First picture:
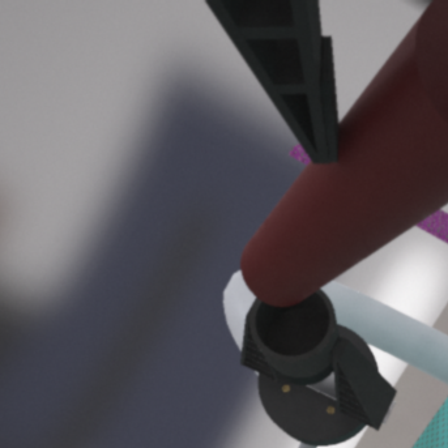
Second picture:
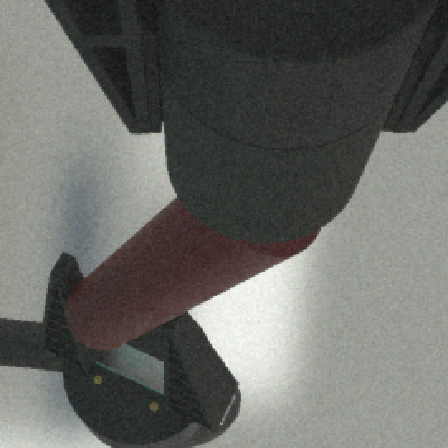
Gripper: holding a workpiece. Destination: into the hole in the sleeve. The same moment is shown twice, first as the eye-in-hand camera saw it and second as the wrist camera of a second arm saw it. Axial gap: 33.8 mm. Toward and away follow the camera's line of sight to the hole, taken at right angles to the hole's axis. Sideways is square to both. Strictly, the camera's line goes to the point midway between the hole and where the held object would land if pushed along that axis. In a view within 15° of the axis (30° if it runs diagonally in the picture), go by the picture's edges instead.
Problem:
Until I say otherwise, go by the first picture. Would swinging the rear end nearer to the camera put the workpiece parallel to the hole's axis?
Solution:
no
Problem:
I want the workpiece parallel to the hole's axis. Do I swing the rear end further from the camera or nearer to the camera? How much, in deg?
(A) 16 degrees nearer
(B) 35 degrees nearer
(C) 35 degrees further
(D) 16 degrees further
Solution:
D
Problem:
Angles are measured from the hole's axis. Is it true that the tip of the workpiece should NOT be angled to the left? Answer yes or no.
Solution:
yes
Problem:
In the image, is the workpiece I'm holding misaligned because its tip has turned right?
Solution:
No
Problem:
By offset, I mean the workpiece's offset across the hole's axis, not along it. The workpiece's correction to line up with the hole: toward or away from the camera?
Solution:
Toward
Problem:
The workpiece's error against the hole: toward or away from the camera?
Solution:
Away
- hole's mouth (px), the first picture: (292, 319)
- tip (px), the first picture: (279, 268)
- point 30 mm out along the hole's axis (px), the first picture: (282, 296)
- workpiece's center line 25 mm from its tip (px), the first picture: (298, 250)
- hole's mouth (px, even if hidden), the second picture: (263, 155)
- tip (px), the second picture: (272, 196)
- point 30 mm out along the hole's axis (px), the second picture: (251, 223)
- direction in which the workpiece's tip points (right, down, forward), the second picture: [0.41, -0.15, -0.90]
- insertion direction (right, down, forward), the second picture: [-0.03, -0.27, -0.96]
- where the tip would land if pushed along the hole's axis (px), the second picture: (289, 115)
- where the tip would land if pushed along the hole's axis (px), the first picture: (290, 297)
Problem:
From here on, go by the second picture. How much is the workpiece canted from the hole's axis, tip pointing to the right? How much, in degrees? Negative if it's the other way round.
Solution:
+26
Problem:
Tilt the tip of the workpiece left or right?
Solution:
Left
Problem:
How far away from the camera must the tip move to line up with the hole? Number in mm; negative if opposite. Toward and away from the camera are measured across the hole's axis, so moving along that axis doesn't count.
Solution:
-10
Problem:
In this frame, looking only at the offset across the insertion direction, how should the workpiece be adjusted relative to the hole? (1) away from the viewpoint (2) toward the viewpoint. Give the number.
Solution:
2
